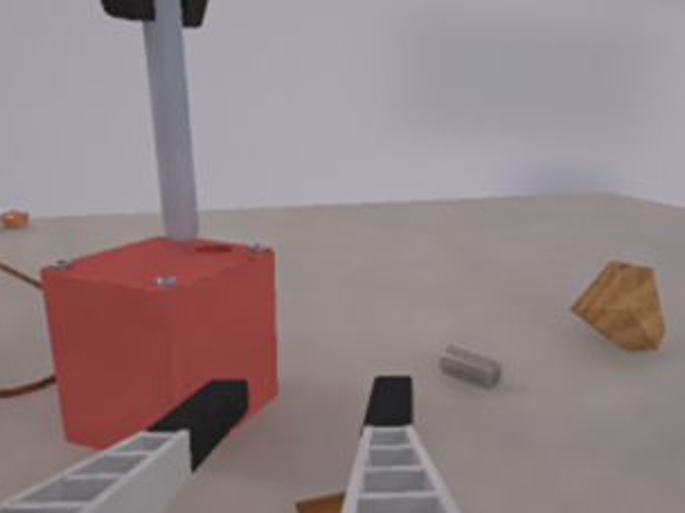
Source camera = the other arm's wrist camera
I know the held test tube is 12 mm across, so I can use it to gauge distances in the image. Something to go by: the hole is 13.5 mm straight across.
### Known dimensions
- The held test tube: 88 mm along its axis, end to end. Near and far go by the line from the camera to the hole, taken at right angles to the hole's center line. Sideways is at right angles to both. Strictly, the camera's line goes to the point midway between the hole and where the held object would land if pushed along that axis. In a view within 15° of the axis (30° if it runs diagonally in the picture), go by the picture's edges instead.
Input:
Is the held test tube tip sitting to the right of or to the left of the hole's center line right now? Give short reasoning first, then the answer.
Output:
Leading end at (182, 244), hole at (213, 249)
Gap along the axis ≈ 2.2 mm
Pushed straight in, it lands at (183, 250)
Its miss has a component of 30.4 px to the left
Scale that way ≈ 2.91 px/mm
Offset = 30.4 / 2.91 = 10.4 mm
So: left

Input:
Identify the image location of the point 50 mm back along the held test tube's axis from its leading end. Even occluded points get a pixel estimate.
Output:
(169, 99)

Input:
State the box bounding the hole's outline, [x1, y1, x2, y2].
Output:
[194, 244, 232, 253]

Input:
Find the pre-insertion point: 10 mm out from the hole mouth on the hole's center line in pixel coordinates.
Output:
(212, 222)

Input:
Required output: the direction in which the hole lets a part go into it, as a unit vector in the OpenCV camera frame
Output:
[-0.06, 0.94, 0.33]

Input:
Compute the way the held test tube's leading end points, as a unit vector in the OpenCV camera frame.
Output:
[-0.04, 0.94, 0.33]

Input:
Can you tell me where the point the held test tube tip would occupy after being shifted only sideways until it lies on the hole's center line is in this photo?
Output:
(213, 243)

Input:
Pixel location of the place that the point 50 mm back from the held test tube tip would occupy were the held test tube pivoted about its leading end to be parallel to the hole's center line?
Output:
(172, 99)
